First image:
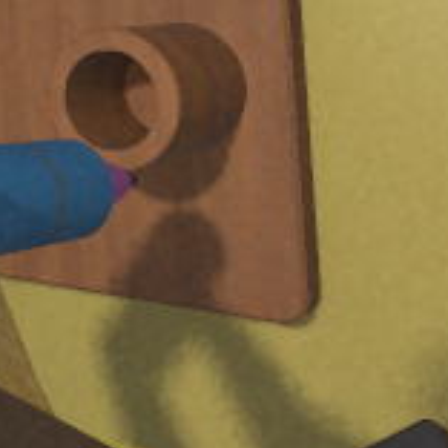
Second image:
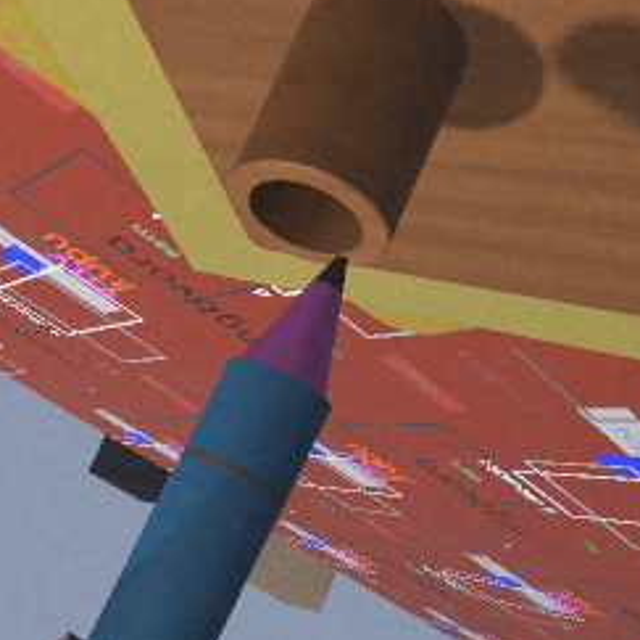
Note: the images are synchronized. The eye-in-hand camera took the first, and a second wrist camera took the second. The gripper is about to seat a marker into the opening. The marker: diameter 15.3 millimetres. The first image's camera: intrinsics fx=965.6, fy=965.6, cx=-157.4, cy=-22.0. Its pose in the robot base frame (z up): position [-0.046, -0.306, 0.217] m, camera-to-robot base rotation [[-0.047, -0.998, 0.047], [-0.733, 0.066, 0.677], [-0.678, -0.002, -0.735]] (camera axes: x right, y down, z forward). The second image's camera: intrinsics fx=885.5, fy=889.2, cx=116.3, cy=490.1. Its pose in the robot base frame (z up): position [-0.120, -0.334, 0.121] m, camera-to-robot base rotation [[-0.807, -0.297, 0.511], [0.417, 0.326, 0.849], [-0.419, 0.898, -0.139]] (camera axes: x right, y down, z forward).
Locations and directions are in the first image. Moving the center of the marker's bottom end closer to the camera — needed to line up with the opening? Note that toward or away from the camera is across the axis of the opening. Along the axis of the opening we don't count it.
No
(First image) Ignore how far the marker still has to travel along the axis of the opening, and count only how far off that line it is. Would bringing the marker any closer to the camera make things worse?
Yes
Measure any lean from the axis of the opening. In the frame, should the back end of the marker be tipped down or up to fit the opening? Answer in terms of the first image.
down
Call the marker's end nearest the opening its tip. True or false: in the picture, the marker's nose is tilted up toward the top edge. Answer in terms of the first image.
False
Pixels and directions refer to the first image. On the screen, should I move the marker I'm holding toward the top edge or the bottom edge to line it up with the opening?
top
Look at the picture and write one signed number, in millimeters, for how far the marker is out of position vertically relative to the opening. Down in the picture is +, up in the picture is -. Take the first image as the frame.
+14 mm
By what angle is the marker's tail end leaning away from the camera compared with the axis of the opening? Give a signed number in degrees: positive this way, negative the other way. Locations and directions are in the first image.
2
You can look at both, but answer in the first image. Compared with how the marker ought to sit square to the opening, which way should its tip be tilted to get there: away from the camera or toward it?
Away from the camera
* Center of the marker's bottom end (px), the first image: [133, 179]
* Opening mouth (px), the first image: [109, 100]
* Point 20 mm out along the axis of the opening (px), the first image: [53, 110]
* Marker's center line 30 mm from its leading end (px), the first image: [29, 194]
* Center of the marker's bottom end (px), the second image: [342, 257]
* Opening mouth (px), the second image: [304, 218]
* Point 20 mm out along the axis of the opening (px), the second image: [252, 333]
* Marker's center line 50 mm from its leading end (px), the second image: [177, 589]
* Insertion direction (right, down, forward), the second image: [0.42, -0.90, 0.14]
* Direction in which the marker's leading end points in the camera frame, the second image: [0.45, -0.89, 0.05]
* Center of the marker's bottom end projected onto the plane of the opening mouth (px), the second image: [371, 192]
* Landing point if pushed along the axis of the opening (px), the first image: [160, 170]
